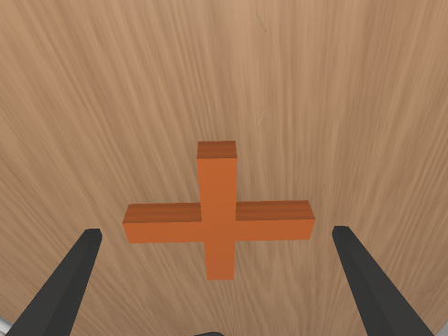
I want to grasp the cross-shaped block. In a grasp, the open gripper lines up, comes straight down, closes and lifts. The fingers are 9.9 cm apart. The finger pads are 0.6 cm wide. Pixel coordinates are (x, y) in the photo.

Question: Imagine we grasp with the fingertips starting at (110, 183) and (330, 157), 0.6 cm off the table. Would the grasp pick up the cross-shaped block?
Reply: Yes.
